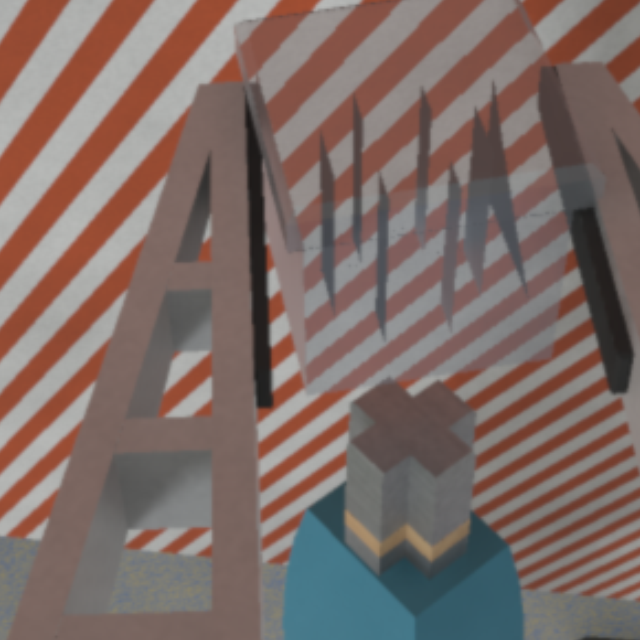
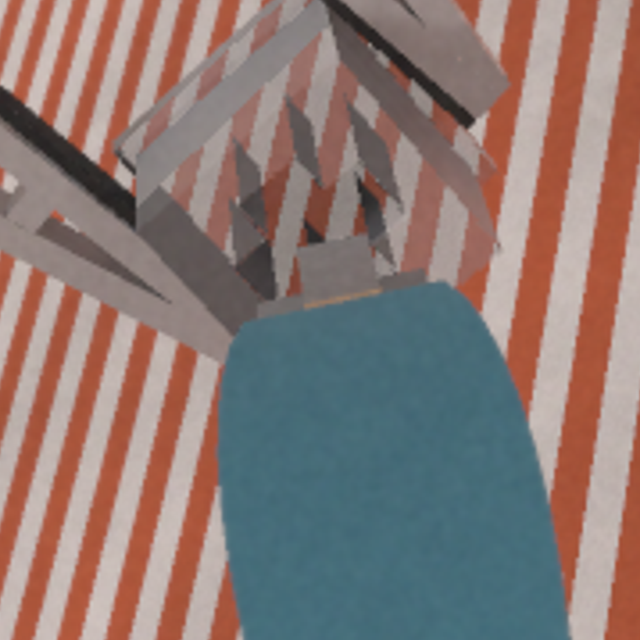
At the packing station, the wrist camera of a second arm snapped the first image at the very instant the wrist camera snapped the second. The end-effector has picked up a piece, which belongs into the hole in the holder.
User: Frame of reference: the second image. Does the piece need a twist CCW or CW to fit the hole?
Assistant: It needs a 29° twist CCW.
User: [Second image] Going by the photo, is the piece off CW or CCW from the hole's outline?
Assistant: It's off 29° CW.
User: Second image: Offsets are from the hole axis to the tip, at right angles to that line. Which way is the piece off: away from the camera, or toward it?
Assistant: toward
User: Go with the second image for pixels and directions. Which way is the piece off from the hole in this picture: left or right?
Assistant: right
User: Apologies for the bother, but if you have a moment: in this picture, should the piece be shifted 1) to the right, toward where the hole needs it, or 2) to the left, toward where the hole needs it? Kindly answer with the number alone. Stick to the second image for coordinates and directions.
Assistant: 2
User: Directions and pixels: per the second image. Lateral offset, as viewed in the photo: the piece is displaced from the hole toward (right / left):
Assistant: Right
